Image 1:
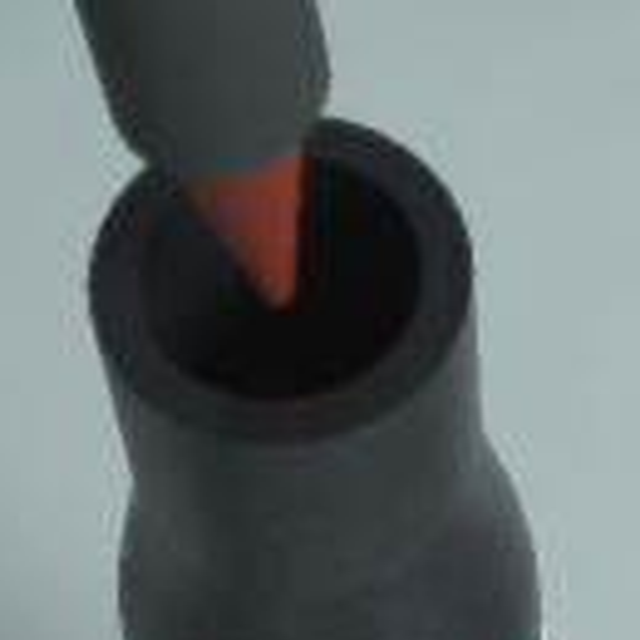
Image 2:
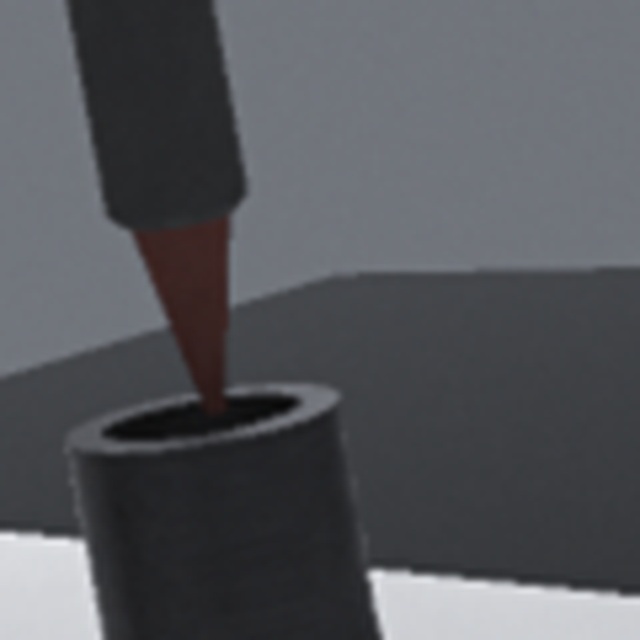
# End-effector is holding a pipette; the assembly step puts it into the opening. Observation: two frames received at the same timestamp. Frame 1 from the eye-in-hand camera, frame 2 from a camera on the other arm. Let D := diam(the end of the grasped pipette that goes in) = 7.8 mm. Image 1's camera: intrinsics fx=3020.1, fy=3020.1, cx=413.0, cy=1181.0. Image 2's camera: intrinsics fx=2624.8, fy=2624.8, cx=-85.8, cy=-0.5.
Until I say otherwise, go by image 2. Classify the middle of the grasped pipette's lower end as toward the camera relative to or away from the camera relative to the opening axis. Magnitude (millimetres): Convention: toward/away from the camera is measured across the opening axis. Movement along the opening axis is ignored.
0 mm
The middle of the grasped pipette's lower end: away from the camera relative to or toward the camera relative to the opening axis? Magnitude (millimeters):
0 mm
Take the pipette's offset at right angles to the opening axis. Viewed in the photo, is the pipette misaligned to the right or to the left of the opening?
Right
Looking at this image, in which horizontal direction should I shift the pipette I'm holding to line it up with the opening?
To the left.
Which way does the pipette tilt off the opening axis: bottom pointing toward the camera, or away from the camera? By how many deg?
Away, 5°
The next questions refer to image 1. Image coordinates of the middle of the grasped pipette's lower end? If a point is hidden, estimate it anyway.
(276, 292)
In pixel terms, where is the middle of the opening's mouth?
(279, 276)
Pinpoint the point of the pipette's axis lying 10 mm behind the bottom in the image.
(242, 168)
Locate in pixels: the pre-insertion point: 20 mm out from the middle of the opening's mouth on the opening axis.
(240, 22)
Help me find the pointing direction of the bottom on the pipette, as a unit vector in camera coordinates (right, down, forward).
[0.13, 0.34, 0.93]
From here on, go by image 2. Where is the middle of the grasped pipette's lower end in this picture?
(215, 410)
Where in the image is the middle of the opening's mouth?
(201, 417)
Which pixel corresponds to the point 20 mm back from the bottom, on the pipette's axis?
(167, 151)
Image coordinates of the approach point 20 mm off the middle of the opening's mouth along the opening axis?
(153, 153)
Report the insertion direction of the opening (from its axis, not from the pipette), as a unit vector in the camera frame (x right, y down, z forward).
[0.18, 0.98, 0.01]
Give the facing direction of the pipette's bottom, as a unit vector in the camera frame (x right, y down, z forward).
[0.19, 0.98, 0.10]
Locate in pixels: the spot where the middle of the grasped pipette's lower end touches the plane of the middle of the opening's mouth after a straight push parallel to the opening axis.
(215, 413)
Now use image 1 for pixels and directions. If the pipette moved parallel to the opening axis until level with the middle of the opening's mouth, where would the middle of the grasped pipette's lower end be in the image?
(277, 294)
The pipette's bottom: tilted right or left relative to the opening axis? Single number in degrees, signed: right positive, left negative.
4
